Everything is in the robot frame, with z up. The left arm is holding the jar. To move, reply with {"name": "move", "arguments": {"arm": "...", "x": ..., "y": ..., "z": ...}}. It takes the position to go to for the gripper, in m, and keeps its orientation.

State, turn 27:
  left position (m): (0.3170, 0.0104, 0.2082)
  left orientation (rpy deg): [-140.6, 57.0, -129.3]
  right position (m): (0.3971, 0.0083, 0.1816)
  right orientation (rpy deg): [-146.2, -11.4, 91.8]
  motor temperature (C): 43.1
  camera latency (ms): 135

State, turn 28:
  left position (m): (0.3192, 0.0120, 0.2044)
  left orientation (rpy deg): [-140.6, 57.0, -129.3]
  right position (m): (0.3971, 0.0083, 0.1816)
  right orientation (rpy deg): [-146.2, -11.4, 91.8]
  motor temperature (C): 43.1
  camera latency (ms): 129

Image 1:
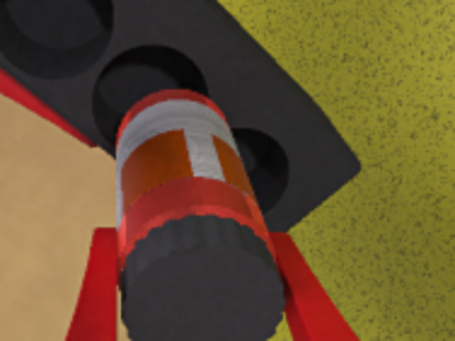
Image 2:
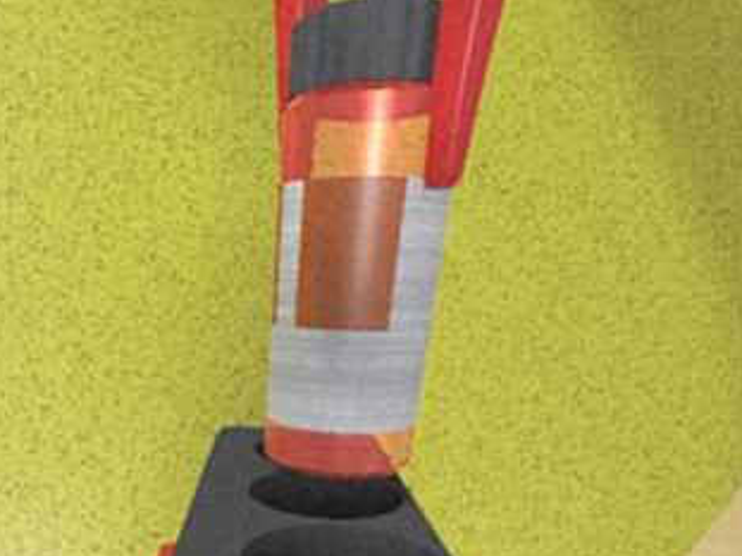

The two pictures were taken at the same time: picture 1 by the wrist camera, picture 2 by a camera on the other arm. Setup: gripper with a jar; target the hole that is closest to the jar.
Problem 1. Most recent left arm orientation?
[-140.6, 57.0, -129.3]
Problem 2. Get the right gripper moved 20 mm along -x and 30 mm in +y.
{"name": "move", "arguments": {"arm": "right", "x": 0.3771, "y": 0.0383, "z": 0.1816}}
